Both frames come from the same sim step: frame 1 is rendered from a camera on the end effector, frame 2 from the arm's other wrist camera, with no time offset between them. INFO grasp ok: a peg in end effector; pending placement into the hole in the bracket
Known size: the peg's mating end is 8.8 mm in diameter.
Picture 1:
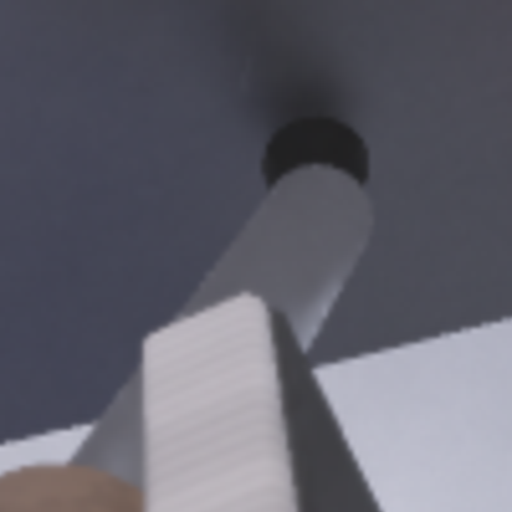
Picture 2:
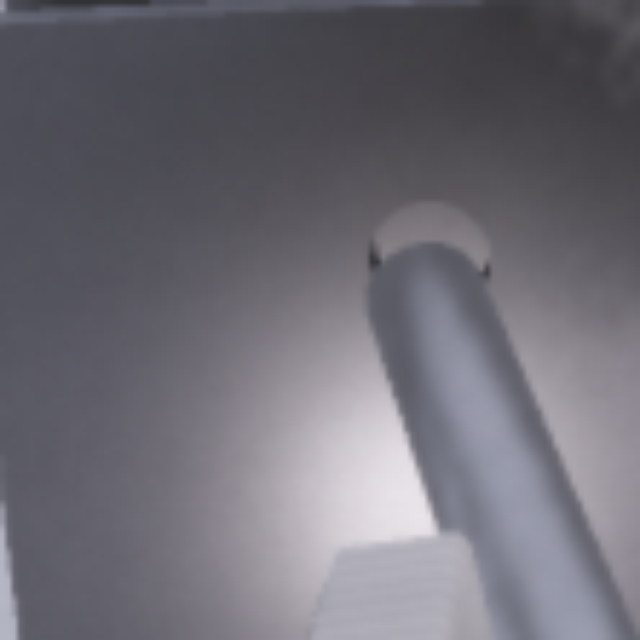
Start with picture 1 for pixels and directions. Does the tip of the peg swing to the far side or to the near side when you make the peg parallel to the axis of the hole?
Near side
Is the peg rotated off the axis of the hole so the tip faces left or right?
Right
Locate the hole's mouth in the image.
[315, 165]
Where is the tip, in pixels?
[321, 214]
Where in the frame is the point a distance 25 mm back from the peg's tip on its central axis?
[248, 326]
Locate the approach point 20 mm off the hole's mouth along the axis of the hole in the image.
[328, 281]
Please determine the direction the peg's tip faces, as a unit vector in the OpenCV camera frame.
[0.30, -0.27, 0.91]
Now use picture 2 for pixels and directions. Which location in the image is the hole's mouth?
[430, 261]
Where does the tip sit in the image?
[424, 293]
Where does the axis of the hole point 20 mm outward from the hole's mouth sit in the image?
[416, 335]
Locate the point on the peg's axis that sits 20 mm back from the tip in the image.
[476, 432]
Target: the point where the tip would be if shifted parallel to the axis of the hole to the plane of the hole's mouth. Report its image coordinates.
[430, 261]
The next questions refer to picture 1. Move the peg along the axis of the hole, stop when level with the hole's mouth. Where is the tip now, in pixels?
[315, 164]
